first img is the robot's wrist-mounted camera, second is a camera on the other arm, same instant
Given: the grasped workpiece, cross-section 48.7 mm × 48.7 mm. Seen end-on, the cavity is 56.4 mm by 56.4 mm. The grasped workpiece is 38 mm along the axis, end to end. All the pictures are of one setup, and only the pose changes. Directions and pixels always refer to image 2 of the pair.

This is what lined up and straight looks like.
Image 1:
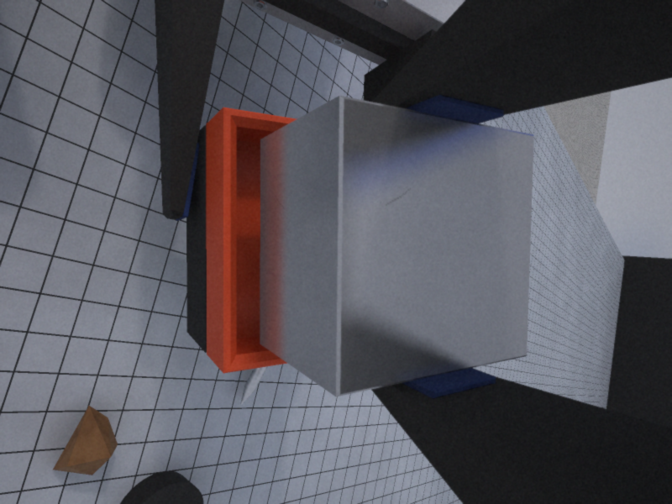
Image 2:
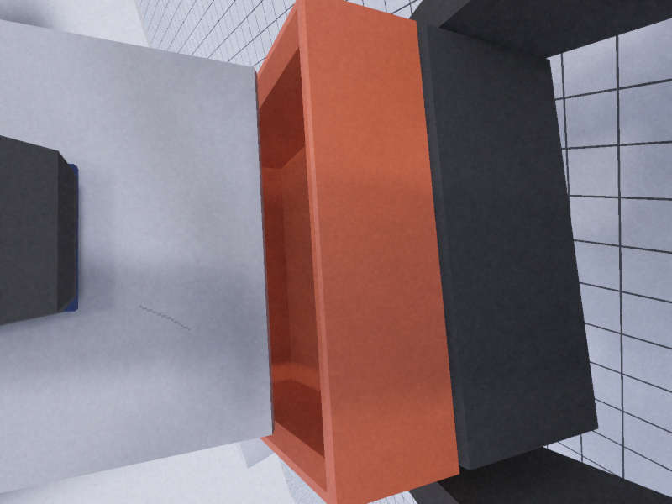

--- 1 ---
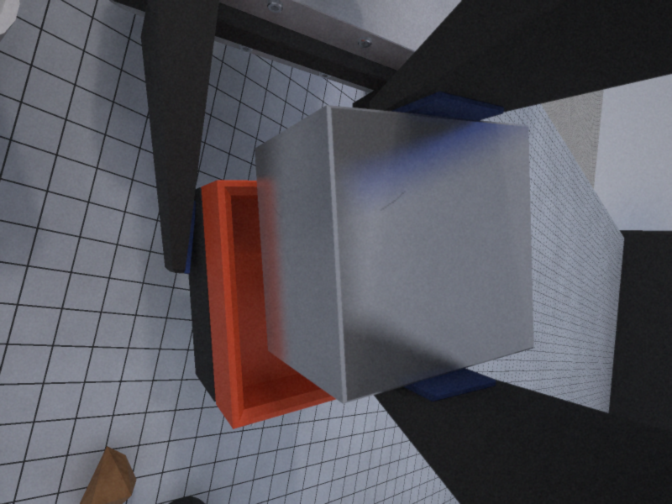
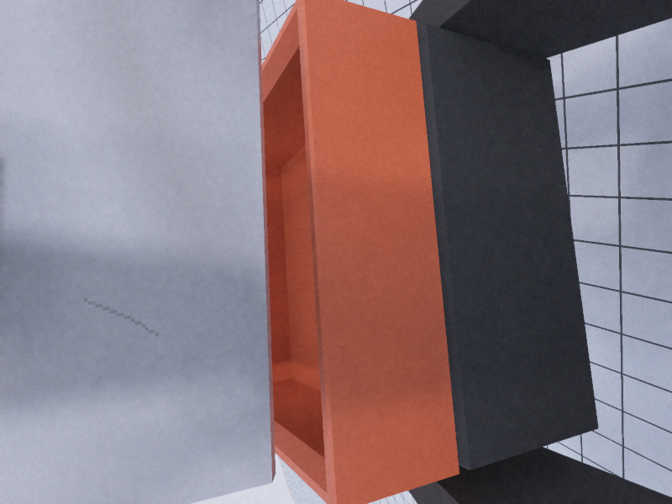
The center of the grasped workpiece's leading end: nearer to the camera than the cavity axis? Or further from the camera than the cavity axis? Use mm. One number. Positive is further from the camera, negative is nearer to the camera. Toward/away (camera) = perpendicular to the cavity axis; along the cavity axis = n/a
-14

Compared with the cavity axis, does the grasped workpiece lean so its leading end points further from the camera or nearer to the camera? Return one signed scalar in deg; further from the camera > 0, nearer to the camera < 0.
1

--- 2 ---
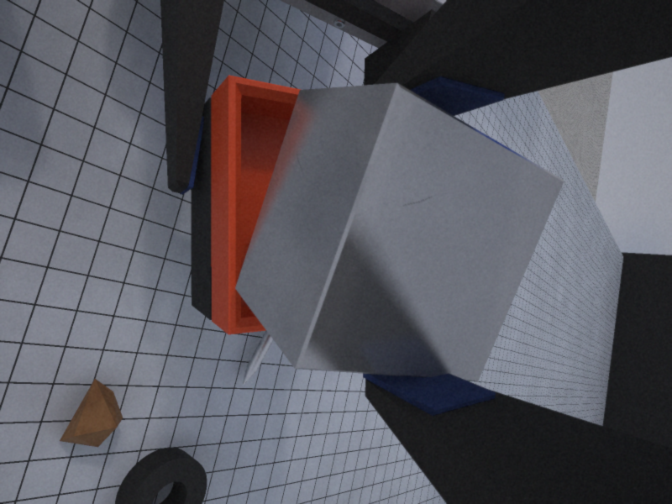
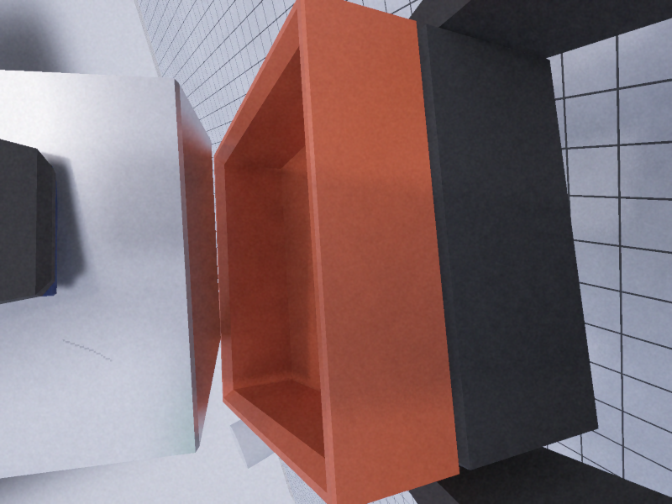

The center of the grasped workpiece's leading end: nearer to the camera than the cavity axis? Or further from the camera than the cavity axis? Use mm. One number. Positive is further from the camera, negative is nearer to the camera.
2

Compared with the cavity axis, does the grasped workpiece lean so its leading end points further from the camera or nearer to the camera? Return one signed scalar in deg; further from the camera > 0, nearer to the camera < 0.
-14
